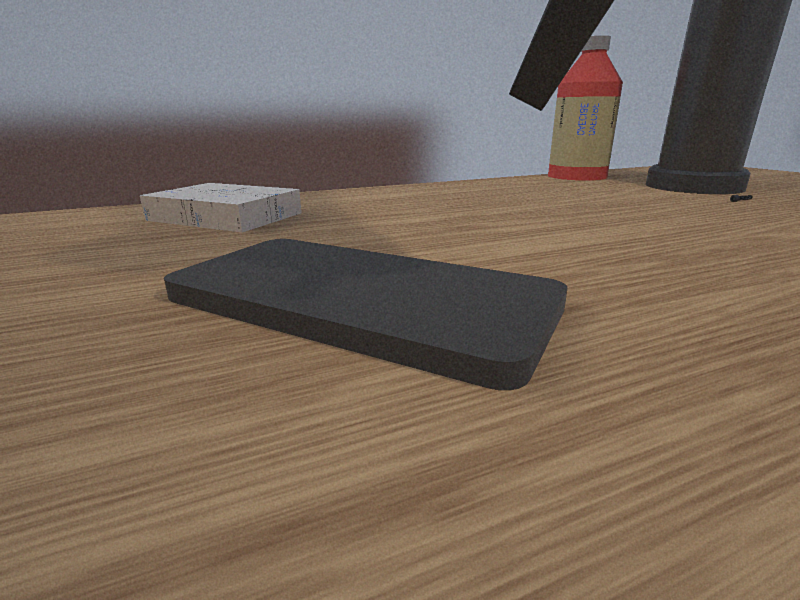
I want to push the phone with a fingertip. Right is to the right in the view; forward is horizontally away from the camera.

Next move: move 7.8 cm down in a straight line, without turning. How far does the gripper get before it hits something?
About 6.7 cm
